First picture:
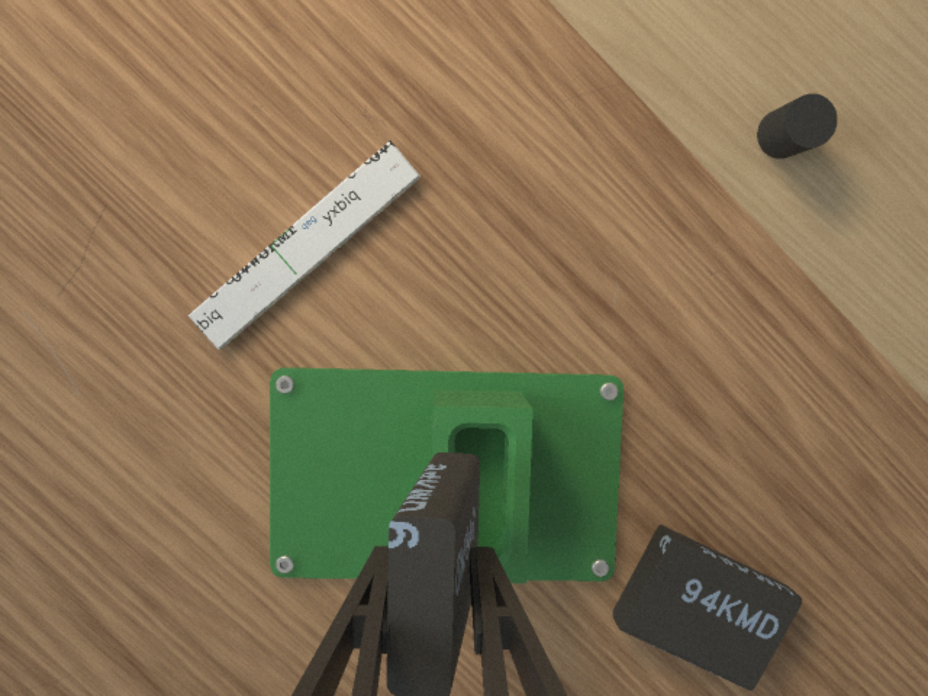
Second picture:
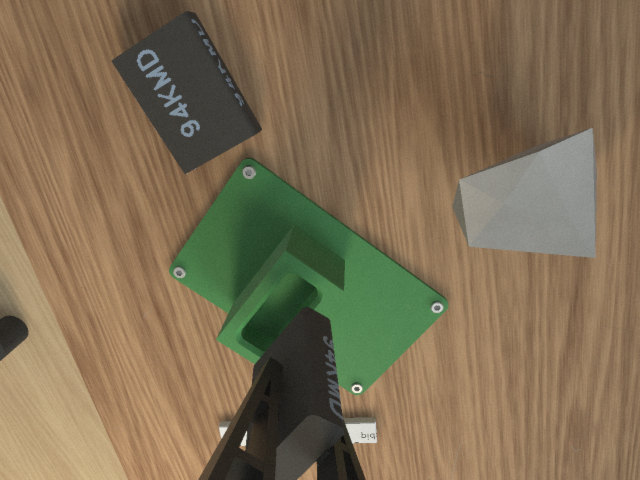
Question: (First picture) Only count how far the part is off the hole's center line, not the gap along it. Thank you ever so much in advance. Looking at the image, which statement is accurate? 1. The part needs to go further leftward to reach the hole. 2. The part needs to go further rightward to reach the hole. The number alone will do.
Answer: 2
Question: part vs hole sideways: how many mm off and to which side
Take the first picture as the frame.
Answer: 8.4 mm, left
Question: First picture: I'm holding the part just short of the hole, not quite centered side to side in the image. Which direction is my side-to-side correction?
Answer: Rightward.
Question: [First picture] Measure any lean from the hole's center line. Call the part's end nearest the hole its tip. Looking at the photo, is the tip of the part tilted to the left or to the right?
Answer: To the right.
